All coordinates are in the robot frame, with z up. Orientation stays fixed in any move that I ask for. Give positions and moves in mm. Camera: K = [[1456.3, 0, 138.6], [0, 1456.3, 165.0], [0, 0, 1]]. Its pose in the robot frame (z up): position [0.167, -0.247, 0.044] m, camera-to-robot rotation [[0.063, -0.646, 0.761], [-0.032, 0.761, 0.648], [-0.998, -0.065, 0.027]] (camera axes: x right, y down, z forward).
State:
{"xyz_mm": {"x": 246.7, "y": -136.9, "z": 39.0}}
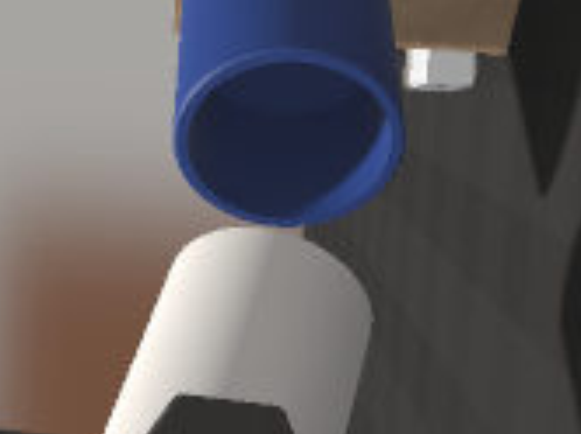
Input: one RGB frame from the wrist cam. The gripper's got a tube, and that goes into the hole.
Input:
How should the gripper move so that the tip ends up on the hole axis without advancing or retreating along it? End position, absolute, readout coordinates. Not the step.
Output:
{"x": 246.7, "y": -141.6, "z": 37.1}
